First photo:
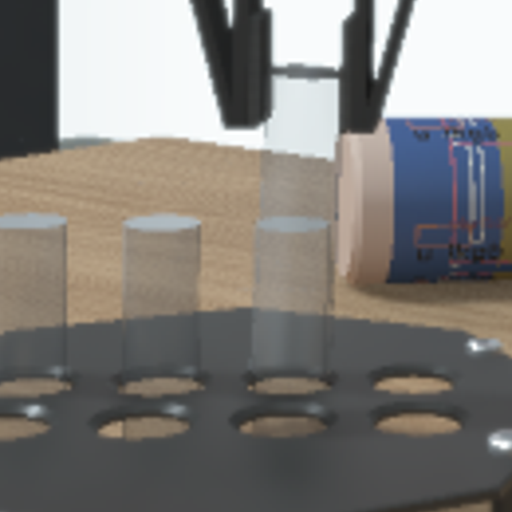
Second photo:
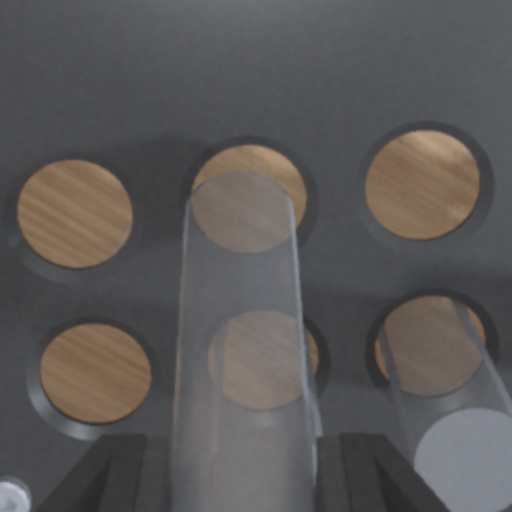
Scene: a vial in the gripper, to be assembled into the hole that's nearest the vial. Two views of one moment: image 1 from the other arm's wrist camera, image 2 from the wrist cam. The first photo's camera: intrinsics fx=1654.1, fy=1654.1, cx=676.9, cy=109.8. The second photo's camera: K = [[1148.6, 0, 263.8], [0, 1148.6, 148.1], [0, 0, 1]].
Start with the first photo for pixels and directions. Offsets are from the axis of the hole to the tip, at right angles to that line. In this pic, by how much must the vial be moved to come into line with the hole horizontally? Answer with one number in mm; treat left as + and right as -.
+0.9 mm

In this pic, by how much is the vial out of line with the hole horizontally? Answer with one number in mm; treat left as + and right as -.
-0.9 mm

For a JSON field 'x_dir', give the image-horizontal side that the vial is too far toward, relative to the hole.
right

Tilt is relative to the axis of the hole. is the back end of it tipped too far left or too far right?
right

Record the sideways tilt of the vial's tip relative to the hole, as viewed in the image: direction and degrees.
Left, 2°

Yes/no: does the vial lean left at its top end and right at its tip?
no

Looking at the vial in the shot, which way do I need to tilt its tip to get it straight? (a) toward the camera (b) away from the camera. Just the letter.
b

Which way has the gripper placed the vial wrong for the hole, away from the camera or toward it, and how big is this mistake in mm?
Toward the camera, 1.6 mm.

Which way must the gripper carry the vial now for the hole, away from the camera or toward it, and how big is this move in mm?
Away from the camera, 1.6 mm.
